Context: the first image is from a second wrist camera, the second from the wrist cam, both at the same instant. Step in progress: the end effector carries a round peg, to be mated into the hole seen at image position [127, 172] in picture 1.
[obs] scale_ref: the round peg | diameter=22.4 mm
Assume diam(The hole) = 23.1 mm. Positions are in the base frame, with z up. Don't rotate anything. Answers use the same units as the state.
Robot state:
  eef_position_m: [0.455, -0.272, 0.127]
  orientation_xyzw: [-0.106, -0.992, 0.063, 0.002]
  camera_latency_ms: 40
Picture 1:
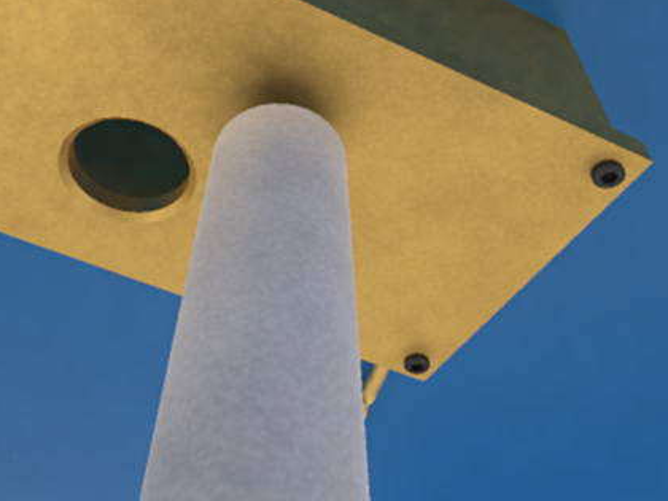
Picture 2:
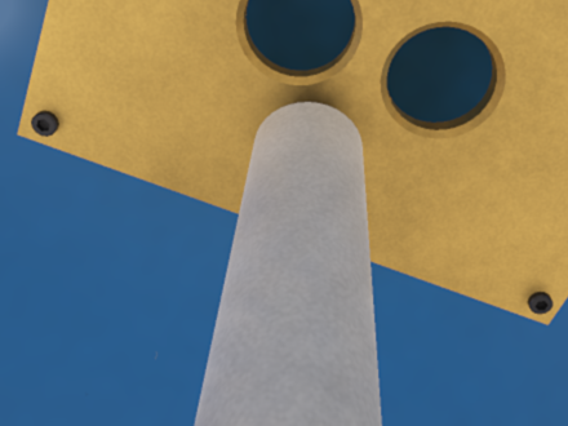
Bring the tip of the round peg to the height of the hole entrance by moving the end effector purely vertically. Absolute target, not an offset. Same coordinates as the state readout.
[0.455, -0.272, 0.121]

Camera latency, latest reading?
40 ms

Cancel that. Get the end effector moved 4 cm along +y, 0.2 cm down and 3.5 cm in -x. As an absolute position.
[0.420, -0.232, 0.125]
